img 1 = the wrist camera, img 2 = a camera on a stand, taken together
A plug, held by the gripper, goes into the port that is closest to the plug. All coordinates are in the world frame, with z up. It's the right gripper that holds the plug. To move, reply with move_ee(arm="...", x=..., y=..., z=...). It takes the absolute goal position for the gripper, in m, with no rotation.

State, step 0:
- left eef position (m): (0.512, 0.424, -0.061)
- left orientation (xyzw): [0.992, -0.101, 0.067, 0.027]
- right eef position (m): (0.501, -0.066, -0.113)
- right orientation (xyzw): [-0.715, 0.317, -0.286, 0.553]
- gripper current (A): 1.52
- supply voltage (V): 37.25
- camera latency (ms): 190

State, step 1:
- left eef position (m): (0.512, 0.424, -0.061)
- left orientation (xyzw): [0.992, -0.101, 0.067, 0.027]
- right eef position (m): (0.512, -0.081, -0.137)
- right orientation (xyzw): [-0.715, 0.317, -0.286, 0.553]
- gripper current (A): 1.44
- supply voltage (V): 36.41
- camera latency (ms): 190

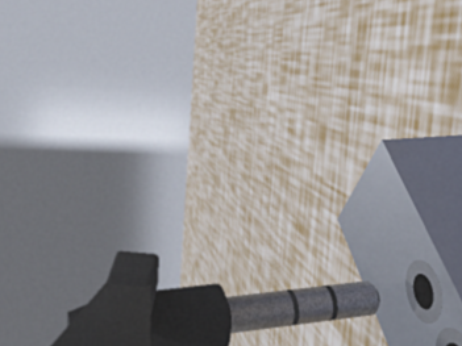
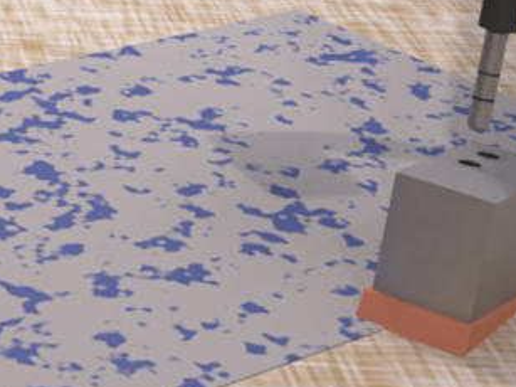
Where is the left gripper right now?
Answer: (0.512, 0.424, -0.061)
